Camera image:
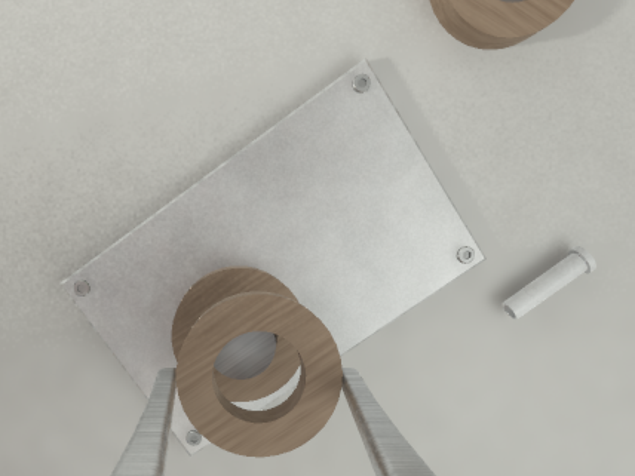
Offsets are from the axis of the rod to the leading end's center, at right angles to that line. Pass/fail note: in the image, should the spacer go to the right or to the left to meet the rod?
To the left
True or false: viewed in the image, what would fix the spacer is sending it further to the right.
False
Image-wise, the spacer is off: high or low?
Low
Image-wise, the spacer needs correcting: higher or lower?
Higher
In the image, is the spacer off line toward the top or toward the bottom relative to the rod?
Toward the bottom
